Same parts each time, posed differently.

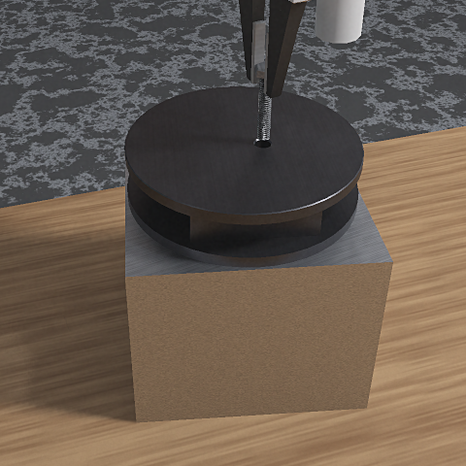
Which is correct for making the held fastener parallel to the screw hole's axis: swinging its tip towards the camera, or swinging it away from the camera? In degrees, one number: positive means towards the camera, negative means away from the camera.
0.1
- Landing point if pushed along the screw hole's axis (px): (263, 143)

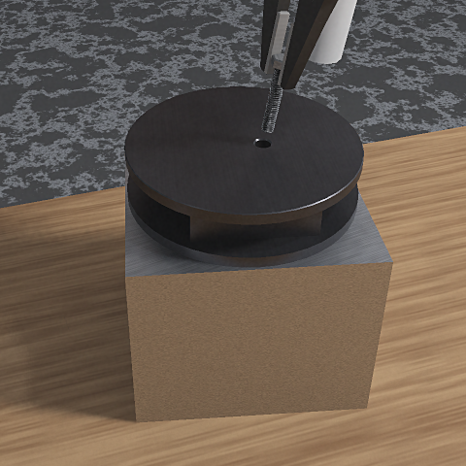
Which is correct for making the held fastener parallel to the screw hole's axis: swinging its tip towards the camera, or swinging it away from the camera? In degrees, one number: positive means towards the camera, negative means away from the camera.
-2.4
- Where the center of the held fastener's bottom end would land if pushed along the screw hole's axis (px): (266, 142)

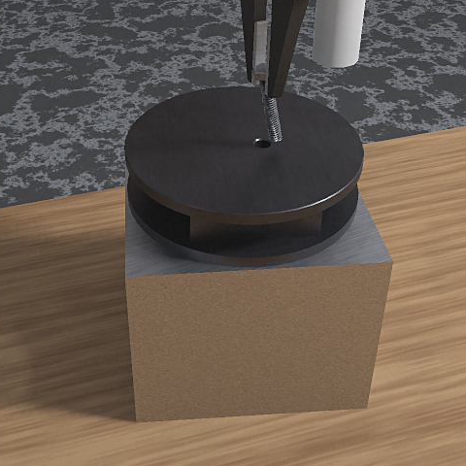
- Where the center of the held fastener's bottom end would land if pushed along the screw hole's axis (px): (275, 147)

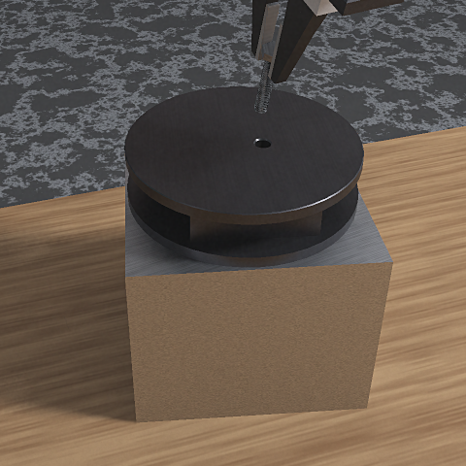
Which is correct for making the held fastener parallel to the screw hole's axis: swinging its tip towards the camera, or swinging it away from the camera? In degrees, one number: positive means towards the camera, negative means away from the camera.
16.4
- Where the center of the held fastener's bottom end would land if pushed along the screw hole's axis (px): (258, 144)

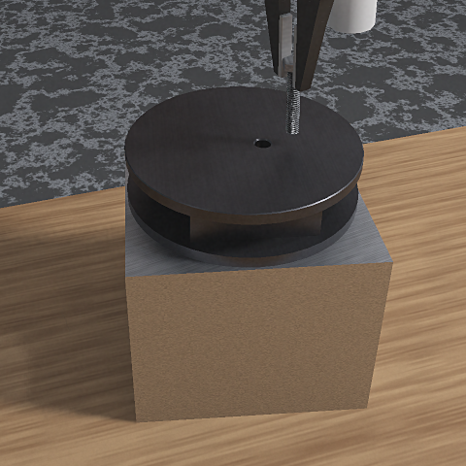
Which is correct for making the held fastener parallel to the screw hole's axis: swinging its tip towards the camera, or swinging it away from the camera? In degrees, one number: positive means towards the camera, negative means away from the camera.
0.6
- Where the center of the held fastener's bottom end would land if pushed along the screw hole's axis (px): (291, 144)

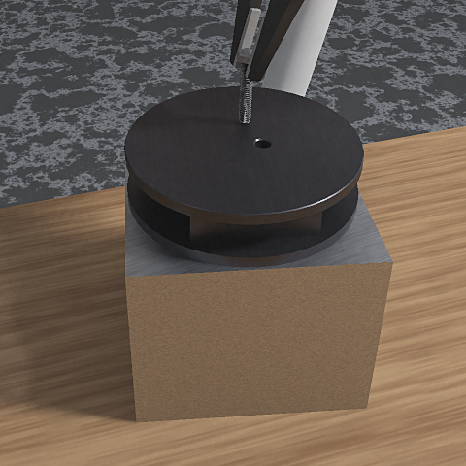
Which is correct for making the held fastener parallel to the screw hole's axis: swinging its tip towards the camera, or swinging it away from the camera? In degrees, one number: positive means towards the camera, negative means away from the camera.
-1.2
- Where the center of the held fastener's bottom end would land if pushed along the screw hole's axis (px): (244, 123)

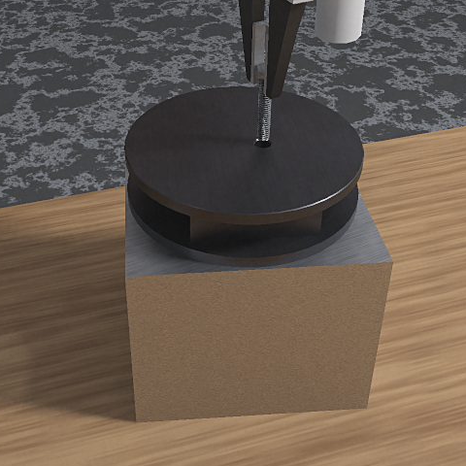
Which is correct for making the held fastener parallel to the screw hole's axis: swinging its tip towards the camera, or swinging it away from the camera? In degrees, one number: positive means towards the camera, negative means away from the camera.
0.0
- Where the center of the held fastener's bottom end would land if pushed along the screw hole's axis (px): (262, 143)

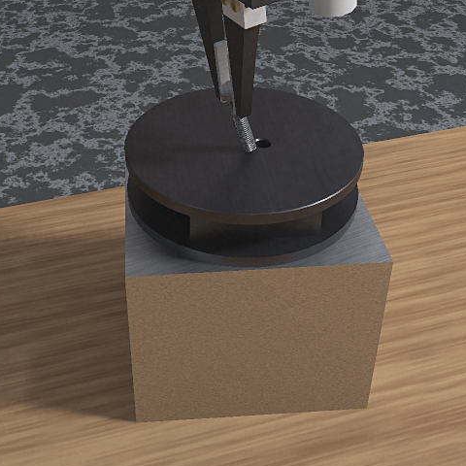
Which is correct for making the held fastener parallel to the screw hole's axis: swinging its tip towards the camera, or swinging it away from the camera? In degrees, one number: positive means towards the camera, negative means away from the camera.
11.6
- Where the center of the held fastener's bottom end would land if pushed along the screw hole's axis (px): (250, 149)
